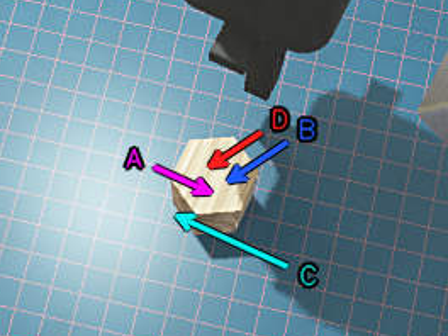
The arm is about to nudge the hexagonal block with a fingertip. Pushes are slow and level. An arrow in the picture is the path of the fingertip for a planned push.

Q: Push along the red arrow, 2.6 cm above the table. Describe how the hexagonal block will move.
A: It slides, and turns counterclockwise by about 35° (seen from above).

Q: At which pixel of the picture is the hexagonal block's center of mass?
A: [213, 188]

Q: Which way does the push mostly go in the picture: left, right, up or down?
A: left

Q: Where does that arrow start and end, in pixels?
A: From [259, 133] to [211, 165]
